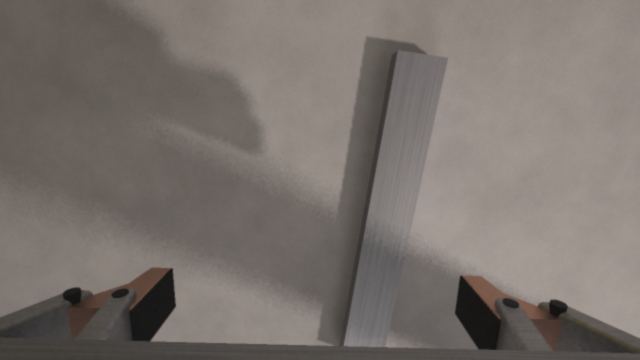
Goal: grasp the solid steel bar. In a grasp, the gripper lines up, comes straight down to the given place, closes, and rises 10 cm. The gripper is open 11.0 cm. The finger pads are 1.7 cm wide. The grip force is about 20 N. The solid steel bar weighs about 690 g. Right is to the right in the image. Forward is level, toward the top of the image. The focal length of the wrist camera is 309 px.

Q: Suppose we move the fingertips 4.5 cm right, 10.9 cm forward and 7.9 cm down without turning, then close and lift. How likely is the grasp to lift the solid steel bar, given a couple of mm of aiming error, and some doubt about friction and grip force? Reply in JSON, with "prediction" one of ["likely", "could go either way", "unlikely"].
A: {"prediction": "unlikely"}

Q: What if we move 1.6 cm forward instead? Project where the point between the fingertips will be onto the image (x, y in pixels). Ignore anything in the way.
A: [315, 254]
